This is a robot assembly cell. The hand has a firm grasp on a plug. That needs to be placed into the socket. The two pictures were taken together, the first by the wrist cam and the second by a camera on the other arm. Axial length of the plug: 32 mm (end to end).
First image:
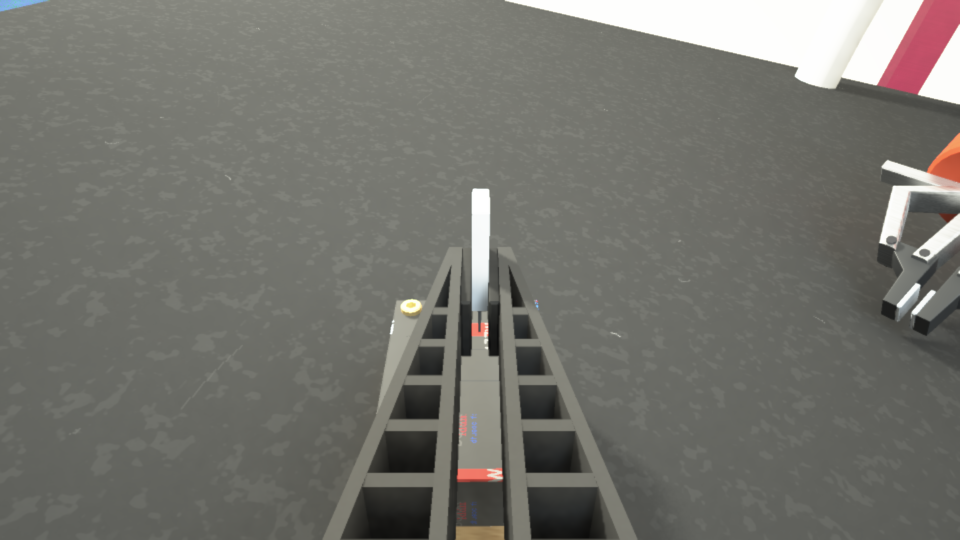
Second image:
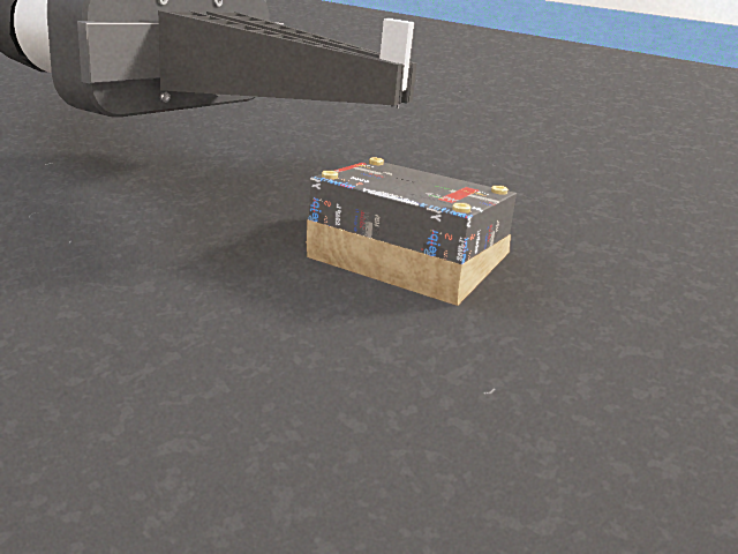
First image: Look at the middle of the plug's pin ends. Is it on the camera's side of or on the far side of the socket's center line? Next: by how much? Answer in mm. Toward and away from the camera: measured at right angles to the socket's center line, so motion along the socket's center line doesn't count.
Camera's side, 6.6 mm
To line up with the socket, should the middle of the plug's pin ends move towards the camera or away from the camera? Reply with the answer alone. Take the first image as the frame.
Away
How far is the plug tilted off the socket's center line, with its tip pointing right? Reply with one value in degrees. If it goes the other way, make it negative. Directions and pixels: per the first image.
-1
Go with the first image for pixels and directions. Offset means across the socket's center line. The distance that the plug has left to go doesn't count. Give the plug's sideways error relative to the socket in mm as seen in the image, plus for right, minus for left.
+6.9 mm
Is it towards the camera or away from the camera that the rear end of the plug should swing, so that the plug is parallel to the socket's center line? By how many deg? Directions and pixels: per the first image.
Towards, 1°
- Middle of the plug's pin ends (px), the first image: [479, 321]
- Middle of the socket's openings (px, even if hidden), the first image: [453, 391]
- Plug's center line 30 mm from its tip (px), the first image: [480, 209]
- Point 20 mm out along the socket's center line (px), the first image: [451, 336]
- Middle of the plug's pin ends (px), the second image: [389, 106]
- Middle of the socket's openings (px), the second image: [404, 180]
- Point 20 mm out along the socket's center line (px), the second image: [409, 132]
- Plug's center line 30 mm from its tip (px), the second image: [398, 26]
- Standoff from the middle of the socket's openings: 30.1 mm
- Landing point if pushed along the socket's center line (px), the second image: [382, 179]
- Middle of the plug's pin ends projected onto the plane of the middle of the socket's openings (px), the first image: [479, 409]
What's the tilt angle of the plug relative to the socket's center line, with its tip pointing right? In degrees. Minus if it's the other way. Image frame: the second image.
-1
